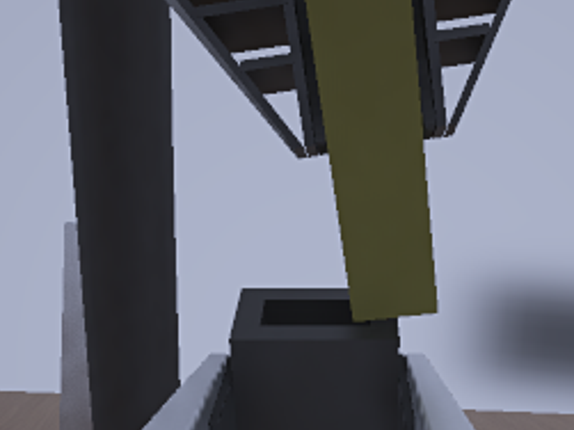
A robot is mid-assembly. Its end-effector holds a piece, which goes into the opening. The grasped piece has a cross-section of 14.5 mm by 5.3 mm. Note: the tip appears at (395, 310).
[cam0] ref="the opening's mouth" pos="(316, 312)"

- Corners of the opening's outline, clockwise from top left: (264, 300), (369, 300), (370, 325), (259, 325)
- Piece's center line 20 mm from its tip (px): (382, 200)
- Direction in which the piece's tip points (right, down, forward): [0.13, 0.84, 0.52]
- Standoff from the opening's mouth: 1.1 mm
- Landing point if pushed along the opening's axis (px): (395, 316)

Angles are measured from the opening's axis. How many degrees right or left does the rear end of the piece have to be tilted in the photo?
8° right.

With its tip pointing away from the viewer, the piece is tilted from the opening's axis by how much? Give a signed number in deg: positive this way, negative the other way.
0

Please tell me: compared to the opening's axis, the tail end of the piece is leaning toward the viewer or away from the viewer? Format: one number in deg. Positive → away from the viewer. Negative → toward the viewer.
0

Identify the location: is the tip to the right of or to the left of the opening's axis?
Right

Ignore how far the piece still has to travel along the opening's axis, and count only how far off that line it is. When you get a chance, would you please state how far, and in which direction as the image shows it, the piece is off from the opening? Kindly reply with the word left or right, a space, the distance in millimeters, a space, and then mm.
right 13.8 mm

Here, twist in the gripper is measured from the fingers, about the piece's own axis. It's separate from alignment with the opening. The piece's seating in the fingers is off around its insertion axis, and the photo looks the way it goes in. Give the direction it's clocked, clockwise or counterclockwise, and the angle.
clockwise, 5°

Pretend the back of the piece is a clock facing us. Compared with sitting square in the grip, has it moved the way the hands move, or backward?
It has moved the way the hands move, 5°.
